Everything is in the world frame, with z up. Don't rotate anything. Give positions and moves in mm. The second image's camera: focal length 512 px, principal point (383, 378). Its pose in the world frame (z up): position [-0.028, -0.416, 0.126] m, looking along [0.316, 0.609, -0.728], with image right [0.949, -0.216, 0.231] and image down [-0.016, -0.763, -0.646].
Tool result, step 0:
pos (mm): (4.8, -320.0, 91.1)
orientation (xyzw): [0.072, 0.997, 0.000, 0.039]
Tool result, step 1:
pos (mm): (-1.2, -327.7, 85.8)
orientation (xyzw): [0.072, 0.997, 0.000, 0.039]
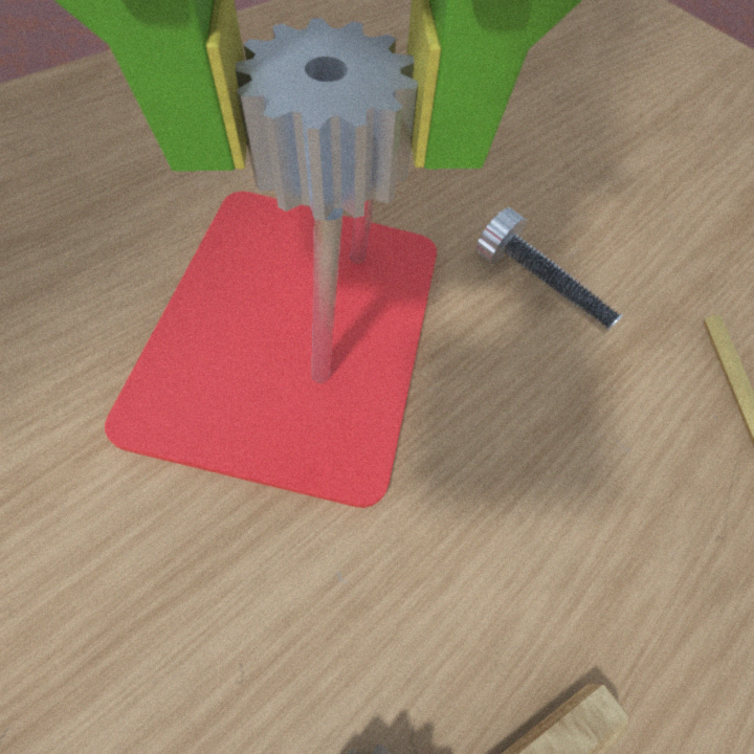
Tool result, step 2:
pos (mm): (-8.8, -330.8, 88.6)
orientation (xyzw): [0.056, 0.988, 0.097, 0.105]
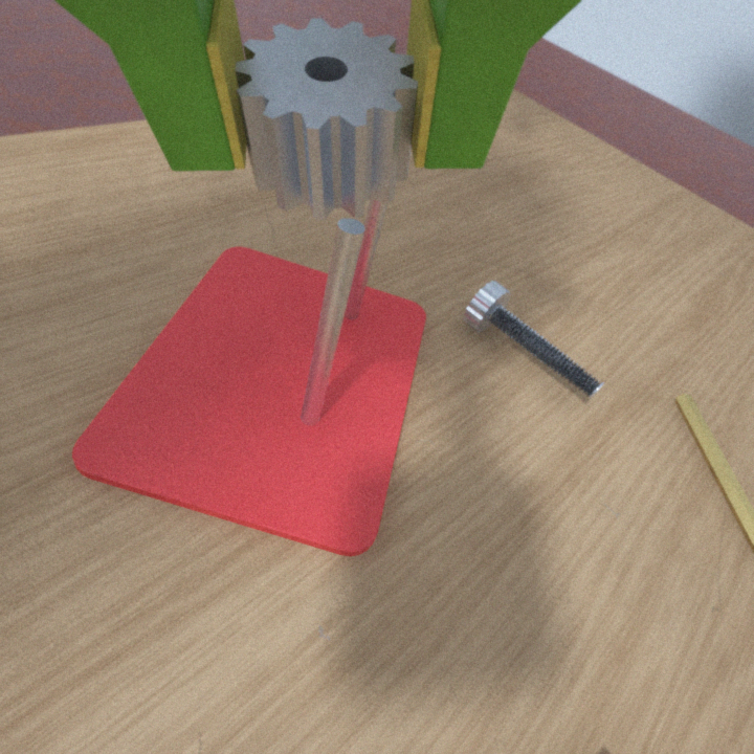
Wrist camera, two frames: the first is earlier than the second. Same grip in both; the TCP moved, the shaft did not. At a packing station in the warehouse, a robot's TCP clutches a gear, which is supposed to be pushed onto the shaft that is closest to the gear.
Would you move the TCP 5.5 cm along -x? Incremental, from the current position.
(-55.0, 0.0, 0.0)
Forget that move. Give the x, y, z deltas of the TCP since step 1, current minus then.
(-7.6, -3.1, 2.8)
